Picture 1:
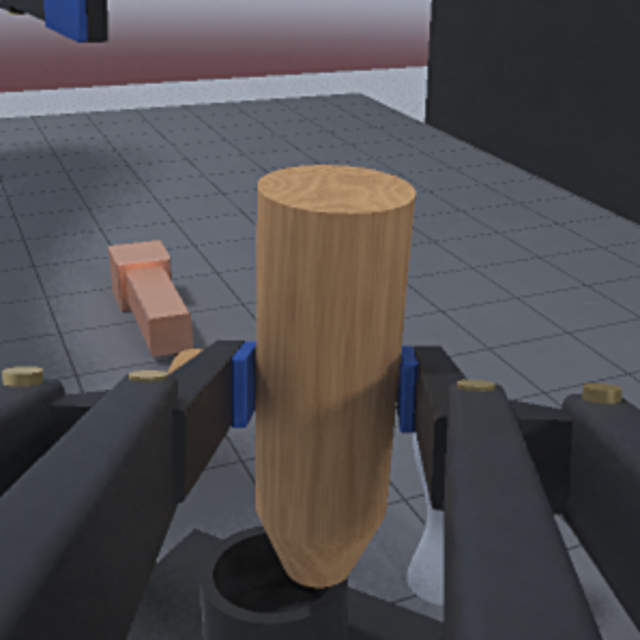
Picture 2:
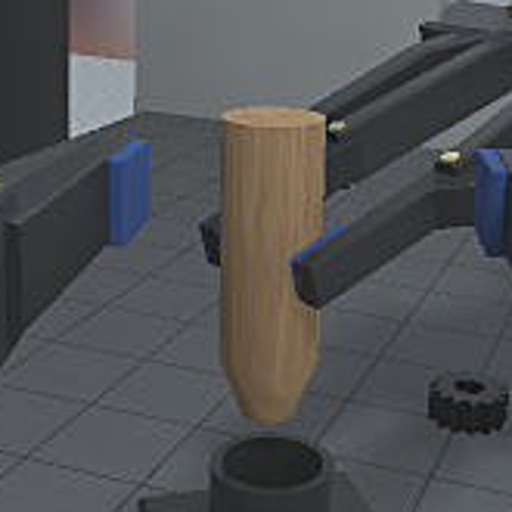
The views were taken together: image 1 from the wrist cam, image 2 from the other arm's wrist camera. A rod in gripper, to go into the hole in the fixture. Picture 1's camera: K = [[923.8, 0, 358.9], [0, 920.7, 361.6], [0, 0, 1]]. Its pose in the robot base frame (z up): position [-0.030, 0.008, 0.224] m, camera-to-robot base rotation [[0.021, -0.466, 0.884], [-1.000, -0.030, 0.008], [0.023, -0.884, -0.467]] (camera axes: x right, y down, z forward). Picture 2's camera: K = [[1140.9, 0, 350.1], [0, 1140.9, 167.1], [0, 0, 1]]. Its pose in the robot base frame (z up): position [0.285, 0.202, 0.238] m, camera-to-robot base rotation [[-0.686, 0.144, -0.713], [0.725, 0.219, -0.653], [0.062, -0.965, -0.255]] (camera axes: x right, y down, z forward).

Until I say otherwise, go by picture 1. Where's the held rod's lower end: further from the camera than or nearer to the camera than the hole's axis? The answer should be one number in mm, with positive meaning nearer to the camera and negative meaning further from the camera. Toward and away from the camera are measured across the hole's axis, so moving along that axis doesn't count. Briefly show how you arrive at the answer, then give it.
Picture 1: tip at (318, 564), hole at (274, 570)
Picture 2: tip at (267, 411), hole at (272, 461)
Let g be the gap along the axis, d the offset away from picture 1's camera, and s the offset to the right in picture 1
s ≈ 8.6 mm
In picture 1 it looks 0.8 mm out along the axis: 0.76 g + 0.65 d - 0.02 s = 0.8
In picture 2 it looks 12.0 mm out along the axis: 0.87 g - 0.37 d + 0.32 s = 12.0
Solving: g = 7.5 mm, d = -7.3 mm
Answer: 7.3

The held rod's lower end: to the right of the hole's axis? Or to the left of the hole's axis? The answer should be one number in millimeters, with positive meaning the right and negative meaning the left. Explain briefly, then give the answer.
Tip at (318, 564), hole at (274, 570)
Gap along the axis ≈ 7.5 mm
Pushed straight in, it lands at (318, 594)
Its miss has a component of 43.6 px to the right
Scale that way ≈ 5.08 px/mm
Offset = 43.6 / 5.08 = 8.6 mm
Answer: 8.6

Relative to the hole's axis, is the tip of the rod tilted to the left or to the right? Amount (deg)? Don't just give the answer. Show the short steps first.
Tip at (318, 564)
50 mm back along its center line: (329, 328)
If it were straight, that would be at (319, 328)
The difference has a component of 10.7 px to the right
At about 6.06 px/mm, that's 10.7 / 6.06 = 1.8 mm
Its back end leans asin(1.8 / 50) = 2° that way, so its tip points to the left
Answer: 2° left
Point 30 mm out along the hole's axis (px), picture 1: (271, 445)
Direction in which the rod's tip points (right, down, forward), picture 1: [-0.06, 0.88, 0.47]
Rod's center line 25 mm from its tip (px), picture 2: (269, 316)
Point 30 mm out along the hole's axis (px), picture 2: (278, 345)
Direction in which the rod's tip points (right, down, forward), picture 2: [-0.04, 0.97, 0.23]
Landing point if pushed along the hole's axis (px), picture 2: (266, 439)

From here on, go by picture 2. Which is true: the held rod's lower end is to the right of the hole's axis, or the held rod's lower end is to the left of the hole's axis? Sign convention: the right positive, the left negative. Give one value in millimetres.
-1.7

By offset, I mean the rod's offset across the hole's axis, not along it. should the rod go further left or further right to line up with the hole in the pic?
further right

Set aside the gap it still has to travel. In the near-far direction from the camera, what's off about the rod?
It's too far from the camera.

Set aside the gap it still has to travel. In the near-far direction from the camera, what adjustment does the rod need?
Move it nearer the camera.
